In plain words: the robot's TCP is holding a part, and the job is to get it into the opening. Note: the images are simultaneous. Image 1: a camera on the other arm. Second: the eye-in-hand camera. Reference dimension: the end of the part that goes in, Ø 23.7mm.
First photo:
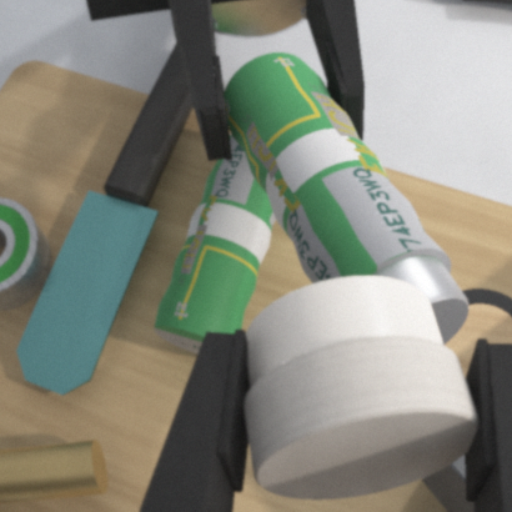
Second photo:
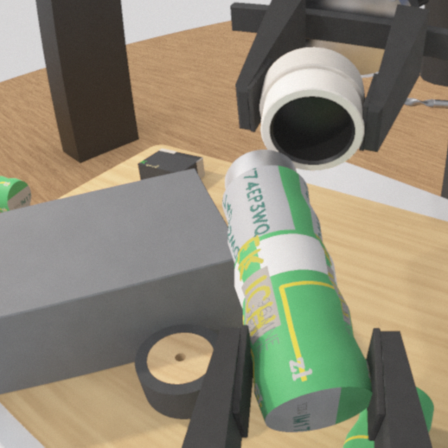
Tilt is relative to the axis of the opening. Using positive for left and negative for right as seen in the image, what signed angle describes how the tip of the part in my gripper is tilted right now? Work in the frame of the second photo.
14°
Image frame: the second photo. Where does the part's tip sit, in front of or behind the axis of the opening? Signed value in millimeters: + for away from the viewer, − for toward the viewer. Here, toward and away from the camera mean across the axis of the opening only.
17
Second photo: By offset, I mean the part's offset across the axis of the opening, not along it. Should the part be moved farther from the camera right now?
No
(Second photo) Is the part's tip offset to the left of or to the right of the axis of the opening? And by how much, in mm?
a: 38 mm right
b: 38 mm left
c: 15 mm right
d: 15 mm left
d
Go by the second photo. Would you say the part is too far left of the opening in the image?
Yes
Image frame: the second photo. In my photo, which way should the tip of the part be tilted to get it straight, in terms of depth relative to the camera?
Toward the camera
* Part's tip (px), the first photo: (419, 336)
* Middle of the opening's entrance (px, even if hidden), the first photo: (339, 330)
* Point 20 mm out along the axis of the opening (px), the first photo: (318, 240)
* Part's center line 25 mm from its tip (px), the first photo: (362, 245)
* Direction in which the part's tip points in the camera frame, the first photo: [0.44, 0.64, -0.63]
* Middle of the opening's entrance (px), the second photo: (312, 132)
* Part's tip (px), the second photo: (260, 177)
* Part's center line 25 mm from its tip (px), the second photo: (273, 232)
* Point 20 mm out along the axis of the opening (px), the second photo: (311, 175)
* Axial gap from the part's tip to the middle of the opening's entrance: 4 mm
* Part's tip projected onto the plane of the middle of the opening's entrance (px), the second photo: (261, 168)
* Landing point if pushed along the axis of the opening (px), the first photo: (425, 356)
